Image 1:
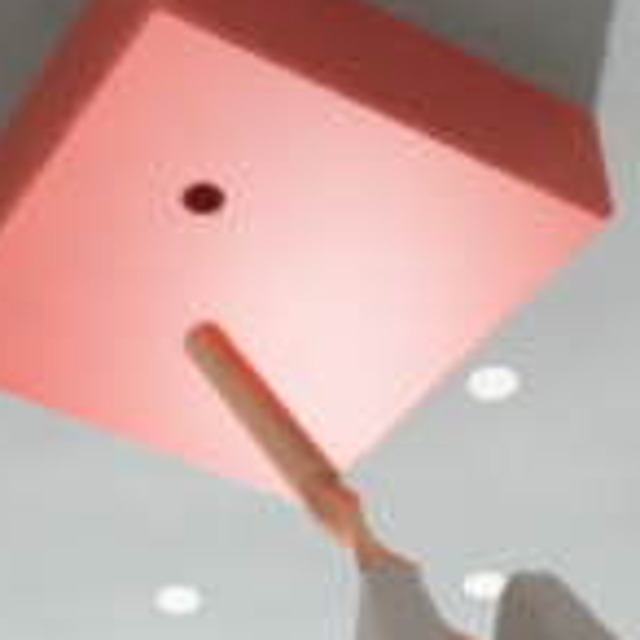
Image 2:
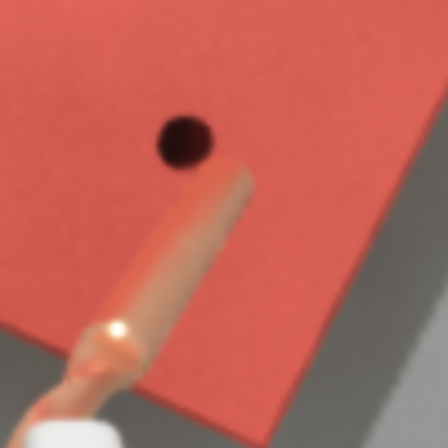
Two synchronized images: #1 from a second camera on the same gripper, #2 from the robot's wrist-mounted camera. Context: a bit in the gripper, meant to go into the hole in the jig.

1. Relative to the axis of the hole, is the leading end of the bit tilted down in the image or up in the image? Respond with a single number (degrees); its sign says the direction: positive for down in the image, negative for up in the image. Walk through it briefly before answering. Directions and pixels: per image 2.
Leading end at (225, 183)
30 mm back along its center line: (106, 365)
If it were straight, that would be at (297, 224)
The difference has a component of 148.7 px down in the image
At about 16.61 px/mm, that's 148.7 / 16.61 = 9.0 mm
Its back end leans asin(9.0 / 30) = 17° that way, so its leading end points up in the image
Final answer: -17
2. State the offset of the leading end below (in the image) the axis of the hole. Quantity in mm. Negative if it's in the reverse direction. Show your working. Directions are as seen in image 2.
Leading end at (225, 183), hole at (186, 144)
Gap along the axis ≈ 22.8 mm
Pushed straight in, it lands at (188, 162)
Its miss has a component of 17.8 px down in the image
Scale that way ≈ 11.67 px/mm
Offset = 17.8 / 11.67 = 1.5 mm
Final answer: +1.5
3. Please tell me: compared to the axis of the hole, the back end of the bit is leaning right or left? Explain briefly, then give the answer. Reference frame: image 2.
Leading end at (225, 183)
30 mm back along its center line: (106, 365)
If it were straight, that would be at (297, 224)
The difference has a component of 180.6 px left
At about 16.76 px/mm, that's 180.6 / 16.76 = 10.8 mm
Its back end leans asin(10.8 / 30) = 21° that way, so its leading end points right
Final answer: Left
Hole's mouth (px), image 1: (203, 199)
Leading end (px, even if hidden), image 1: (201, 338)
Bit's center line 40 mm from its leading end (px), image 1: (373, 553)
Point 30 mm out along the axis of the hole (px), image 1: (202, 400)
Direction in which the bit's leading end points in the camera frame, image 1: [-0.37, -0.49, 0.79]
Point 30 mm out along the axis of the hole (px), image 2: (237, 170)
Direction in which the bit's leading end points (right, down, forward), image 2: [0.36, -0.42, 0.84]
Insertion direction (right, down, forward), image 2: [0.00, -0.14, 0.99]
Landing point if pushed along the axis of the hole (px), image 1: (202, 189)
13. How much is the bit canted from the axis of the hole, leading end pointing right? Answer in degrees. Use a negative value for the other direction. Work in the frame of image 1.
-22
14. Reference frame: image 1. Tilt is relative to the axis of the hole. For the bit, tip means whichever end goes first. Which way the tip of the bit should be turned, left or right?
It should be turned to the right.
